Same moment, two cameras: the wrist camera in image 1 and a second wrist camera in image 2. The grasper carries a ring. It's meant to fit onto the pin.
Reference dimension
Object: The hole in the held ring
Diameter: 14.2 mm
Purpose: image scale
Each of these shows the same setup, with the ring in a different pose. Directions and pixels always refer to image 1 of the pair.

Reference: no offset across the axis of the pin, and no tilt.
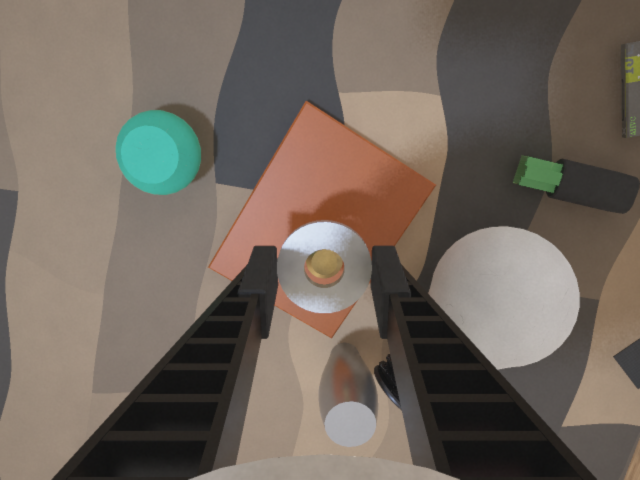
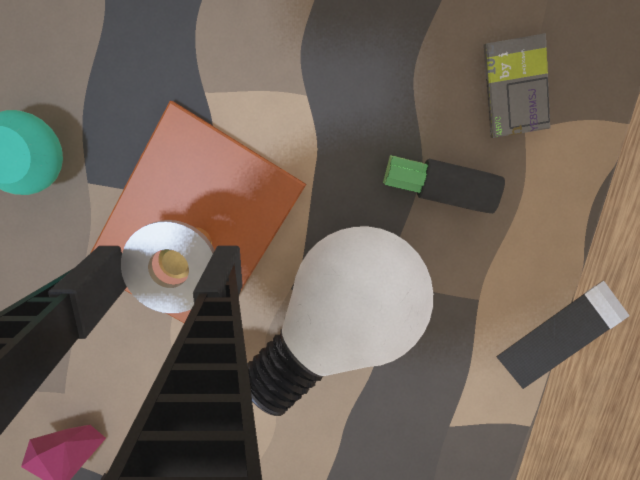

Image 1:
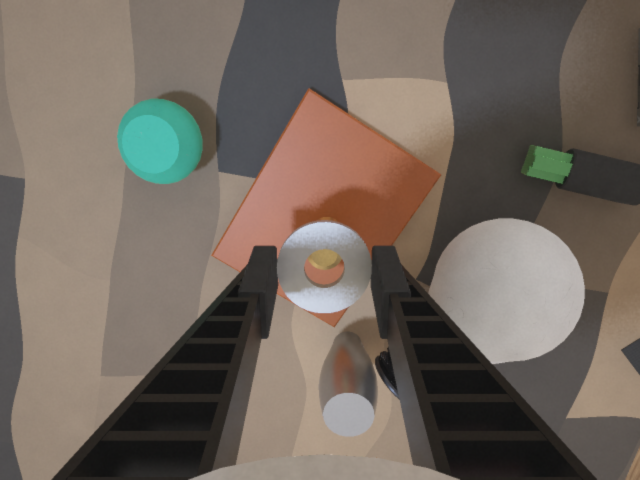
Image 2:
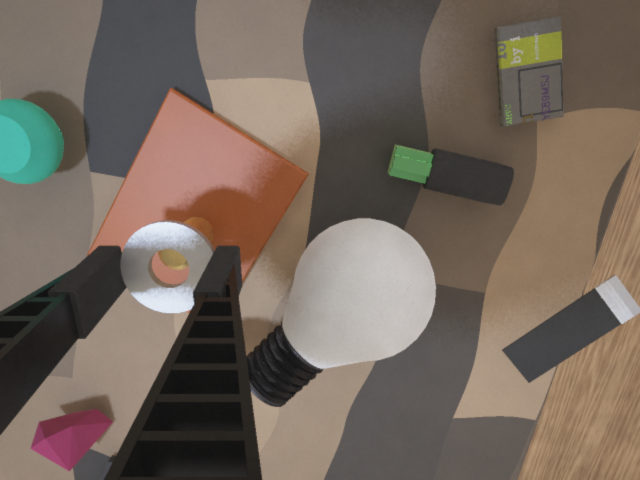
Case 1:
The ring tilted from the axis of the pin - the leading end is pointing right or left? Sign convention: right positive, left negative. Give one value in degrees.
-3
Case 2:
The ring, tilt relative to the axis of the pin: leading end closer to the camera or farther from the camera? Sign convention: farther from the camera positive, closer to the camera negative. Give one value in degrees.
3

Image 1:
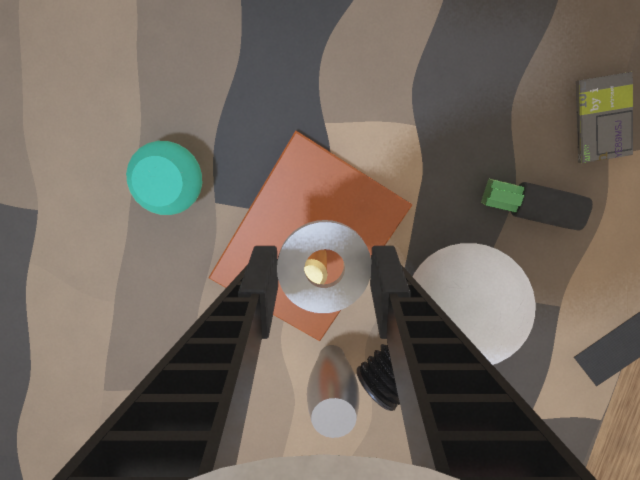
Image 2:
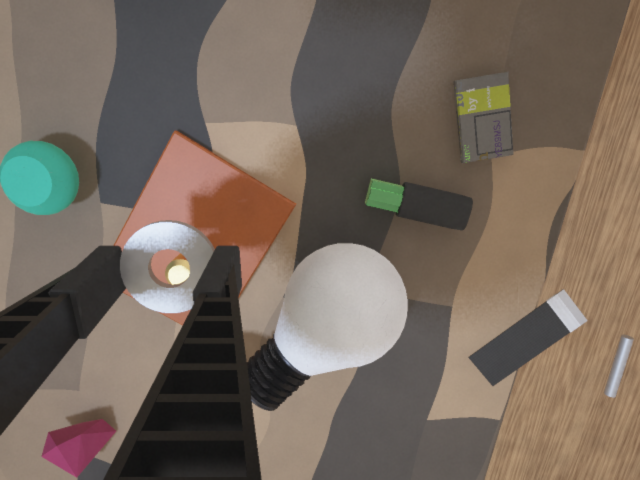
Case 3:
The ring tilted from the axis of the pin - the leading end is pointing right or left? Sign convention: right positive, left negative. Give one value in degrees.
-4
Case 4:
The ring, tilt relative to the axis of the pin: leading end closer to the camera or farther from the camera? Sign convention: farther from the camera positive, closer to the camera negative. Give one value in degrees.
0

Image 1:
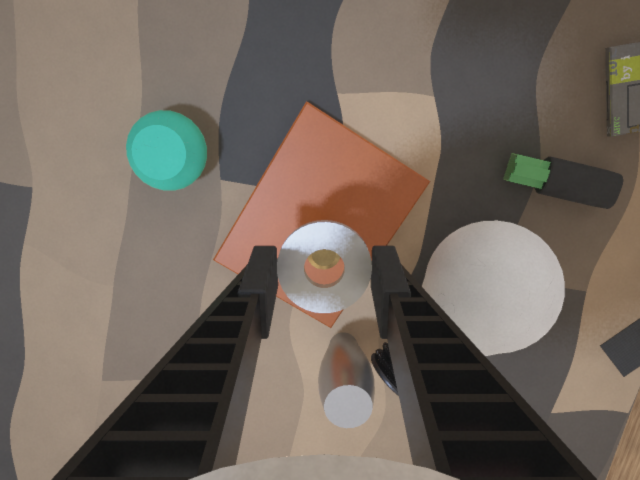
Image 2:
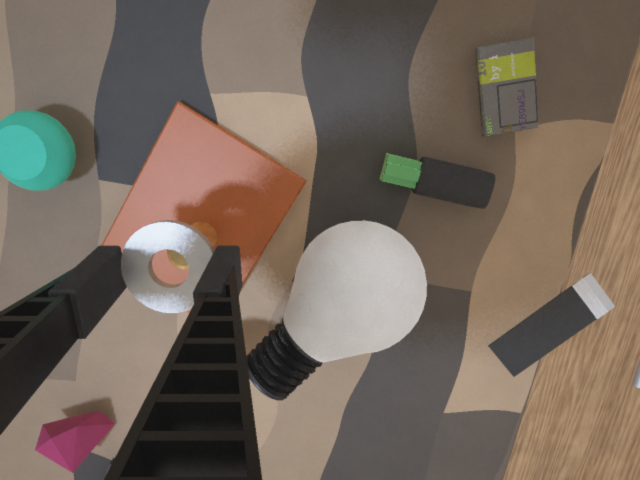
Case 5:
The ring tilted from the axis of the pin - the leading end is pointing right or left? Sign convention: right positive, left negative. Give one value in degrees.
0
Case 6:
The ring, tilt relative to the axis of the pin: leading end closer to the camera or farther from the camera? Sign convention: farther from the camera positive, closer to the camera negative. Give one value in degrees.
0

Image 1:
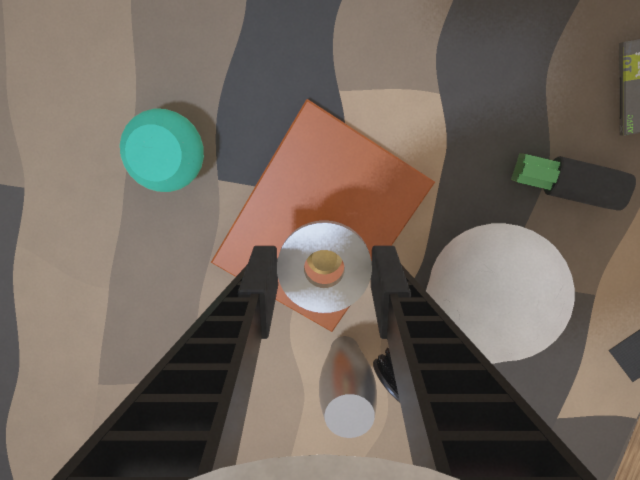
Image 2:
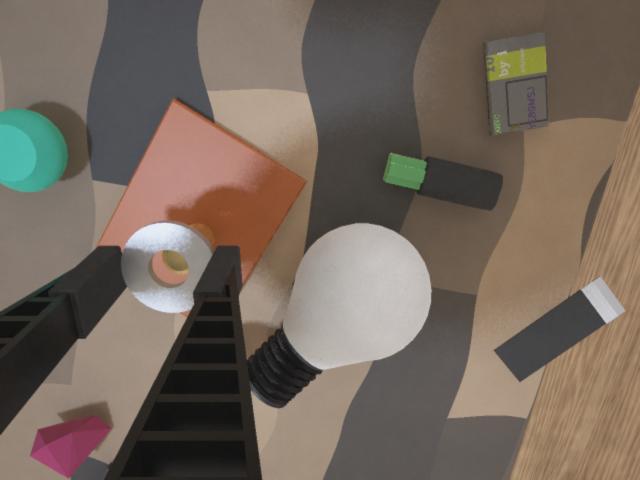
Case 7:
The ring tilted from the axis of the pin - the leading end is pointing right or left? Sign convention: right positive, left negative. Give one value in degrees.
0
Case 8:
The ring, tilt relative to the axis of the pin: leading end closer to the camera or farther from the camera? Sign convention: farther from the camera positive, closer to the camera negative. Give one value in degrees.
-1

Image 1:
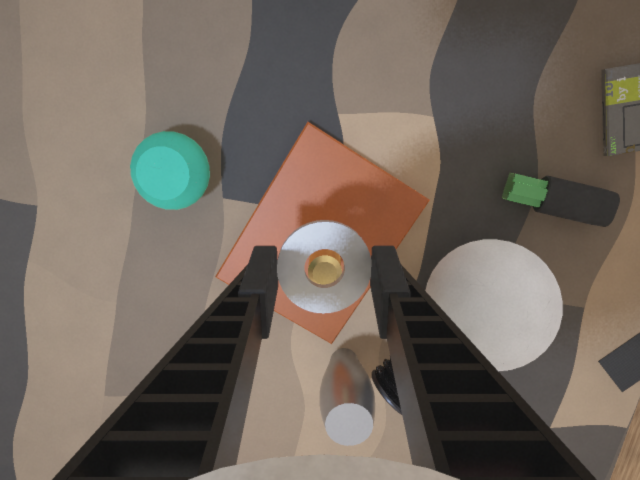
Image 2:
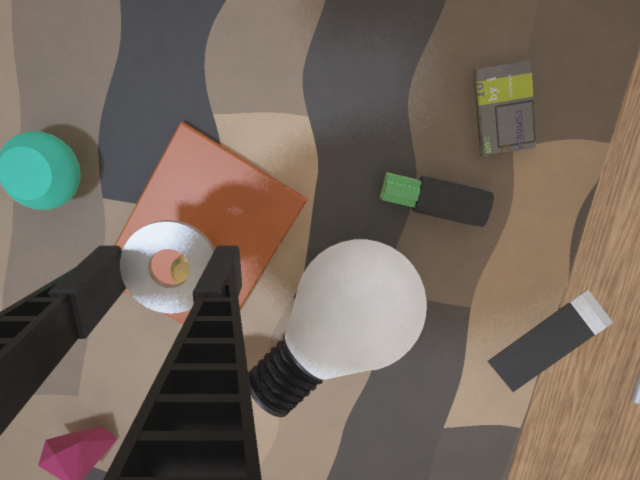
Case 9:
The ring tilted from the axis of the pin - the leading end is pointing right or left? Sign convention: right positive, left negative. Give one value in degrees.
-4
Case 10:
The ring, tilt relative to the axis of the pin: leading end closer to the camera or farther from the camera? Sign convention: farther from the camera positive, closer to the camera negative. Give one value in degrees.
0
